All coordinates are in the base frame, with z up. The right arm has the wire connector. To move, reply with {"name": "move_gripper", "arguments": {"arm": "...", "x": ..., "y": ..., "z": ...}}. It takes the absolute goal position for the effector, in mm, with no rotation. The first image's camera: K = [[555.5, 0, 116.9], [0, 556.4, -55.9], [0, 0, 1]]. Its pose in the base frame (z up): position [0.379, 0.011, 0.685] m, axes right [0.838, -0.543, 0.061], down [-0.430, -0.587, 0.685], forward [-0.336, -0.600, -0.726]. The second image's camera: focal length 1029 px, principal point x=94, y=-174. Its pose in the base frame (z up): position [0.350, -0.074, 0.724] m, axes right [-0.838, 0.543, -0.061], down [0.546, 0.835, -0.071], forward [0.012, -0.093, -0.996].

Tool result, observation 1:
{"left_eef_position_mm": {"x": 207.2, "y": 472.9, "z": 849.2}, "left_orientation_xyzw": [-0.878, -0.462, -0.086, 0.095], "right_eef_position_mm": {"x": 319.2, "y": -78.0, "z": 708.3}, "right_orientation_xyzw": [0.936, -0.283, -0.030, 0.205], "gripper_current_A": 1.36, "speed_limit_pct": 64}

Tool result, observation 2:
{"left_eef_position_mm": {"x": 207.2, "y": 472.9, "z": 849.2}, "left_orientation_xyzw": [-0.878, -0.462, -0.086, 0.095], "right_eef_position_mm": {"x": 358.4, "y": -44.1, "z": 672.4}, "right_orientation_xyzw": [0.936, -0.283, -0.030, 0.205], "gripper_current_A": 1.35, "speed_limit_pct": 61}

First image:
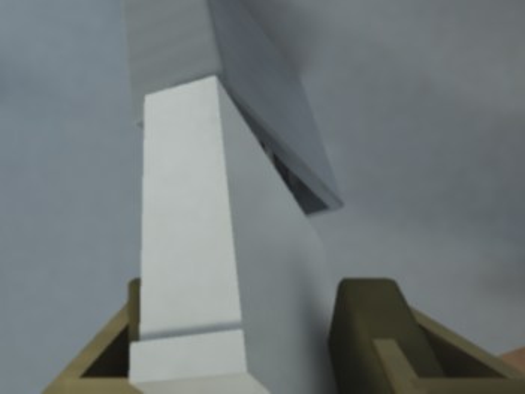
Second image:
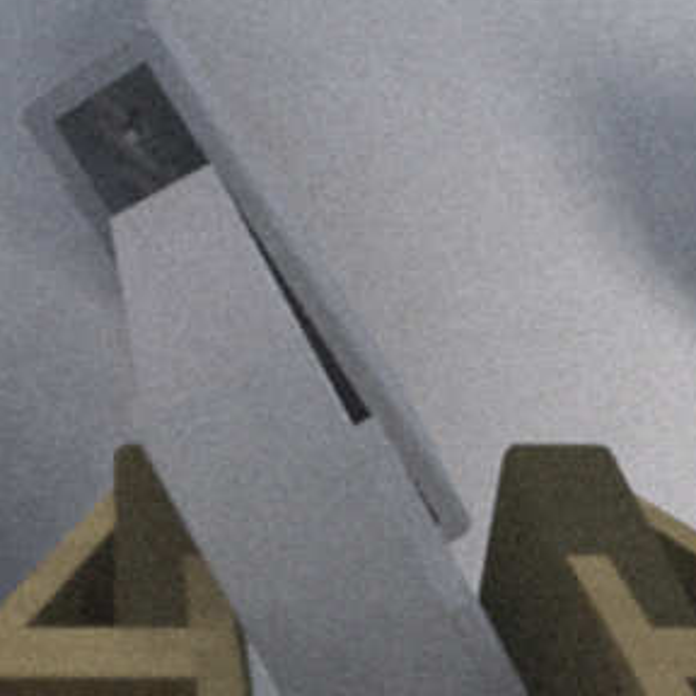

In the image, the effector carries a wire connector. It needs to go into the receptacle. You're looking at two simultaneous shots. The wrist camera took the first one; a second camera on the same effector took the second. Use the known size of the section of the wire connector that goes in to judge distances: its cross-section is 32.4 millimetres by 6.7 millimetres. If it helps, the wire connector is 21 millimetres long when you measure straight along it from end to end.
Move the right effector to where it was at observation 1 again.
{"name": "move_gripper", "arguments": {"arm": "right", "x": 319.2, "y": -78.0, "z": 708.3}}

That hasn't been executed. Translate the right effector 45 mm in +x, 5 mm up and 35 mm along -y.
{"name": "move_gripper", "arguments": {"arm": "right", "x": 403.4, "y": -79.1, "z": 677.4}}

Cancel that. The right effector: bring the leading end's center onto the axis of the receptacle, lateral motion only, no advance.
{"name": "move_gripper", "arguments": {"arm": "right", "x": 357.7, "y": -49.8, "z": 672.4}}
